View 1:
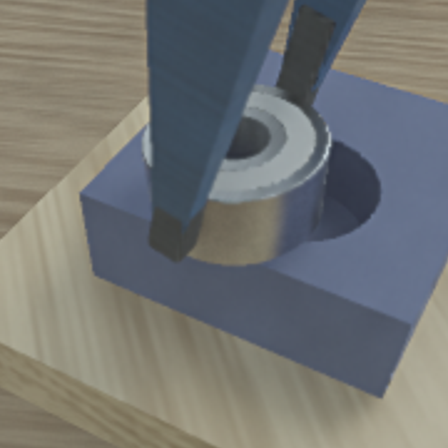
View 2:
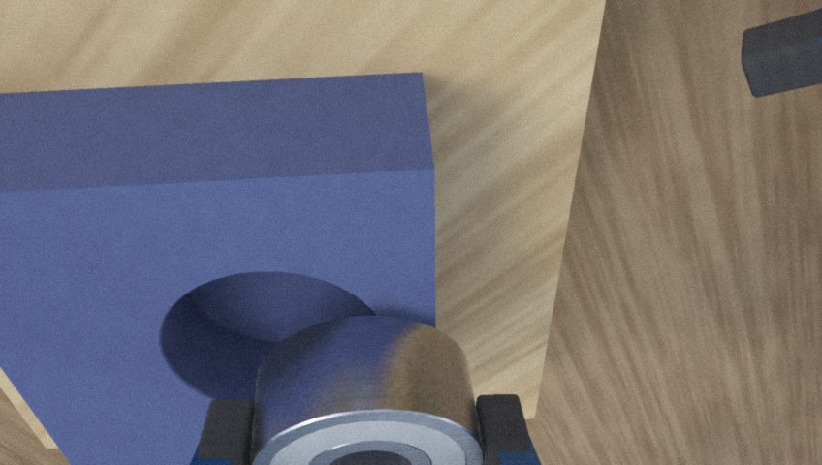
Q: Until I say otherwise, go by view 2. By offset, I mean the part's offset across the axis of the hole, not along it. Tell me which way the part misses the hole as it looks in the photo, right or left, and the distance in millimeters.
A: Right, 17 millimeters
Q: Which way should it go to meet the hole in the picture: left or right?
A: Left
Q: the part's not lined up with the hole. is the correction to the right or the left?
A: to the left
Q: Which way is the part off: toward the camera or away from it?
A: Away from the camera, 7 mm.
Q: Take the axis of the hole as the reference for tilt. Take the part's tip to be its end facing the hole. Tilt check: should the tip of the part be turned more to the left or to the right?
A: right
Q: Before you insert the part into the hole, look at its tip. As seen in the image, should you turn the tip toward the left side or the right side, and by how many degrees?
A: The right side, 3 degrees
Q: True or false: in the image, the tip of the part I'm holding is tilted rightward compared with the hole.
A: False
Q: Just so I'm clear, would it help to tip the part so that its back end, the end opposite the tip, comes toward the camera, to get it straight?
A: Yes
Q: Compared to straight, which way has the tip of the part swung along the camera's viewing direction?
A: Toward the camera
